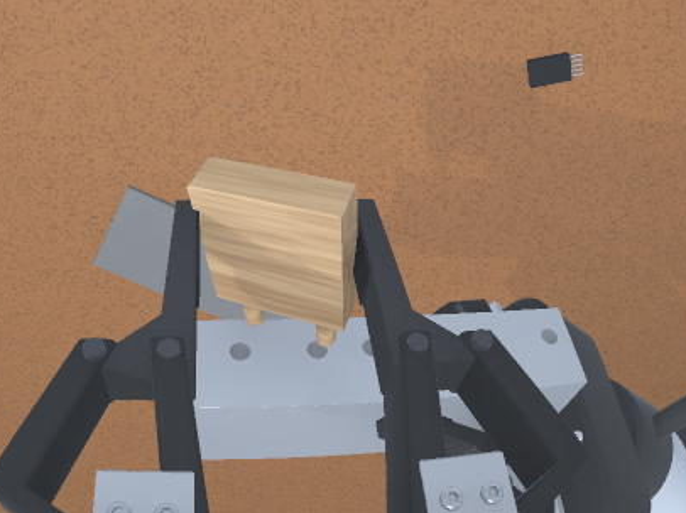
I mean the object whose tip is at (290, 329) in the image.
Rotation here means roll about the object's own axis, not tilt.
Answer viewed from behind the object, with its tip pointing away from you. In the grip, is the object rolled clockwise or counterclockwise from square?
clockwise
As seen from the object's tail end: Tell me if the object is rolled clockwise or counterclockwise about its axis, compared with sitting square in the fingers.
clockwise
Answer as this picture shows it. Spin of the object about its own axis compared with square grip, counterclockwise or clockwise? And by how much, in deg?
clockwise, 27°
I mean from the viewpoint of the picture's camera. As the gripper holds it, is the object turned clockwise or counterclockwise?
clockwise
